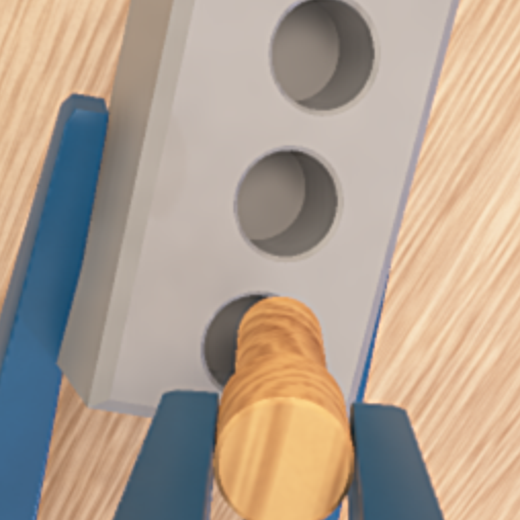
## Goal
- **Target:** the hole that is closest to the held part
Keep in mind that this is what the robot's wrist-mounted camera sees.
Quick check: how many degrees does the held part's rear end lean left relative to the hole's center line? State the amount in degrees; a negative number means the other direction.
17
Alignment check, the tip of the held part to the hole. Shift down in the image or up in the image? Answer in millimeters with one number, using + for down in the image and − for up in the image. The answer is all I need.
3.4
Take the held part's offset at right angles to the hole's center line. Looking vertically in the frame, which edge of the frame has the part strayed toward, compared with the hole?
The top edge
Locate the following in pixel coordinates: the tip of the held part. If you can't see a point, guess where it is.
(280, 335)
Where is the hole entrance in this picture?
(255, 347)
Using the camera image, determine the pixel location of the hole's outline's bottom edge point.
(256, 396)
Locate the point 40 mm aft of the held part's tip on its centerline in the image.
(283, 443)
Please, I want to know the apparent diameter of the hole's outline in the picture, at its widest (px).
103 px
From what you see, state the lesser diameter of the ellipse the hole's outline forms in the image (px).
96 px
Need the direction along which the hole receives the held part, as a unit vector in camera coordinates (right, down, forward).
[-0.35, -0.34, 0.88]
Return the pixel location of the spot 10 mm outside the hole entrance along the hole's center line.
(280, 367)
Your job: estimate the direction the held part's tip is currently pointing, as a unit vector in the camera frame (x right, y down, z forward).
[-0.05, -0.35, 0.93]
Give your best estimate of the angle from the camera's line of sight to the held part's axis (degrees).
14 degrees
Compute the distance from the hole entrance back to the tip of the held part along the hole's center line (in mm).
8.8 mm
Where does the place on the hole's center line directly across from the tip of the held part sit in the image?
(277, 365)
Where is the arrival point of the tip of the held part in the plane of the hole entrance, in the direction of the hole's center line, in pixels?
(257, 318)
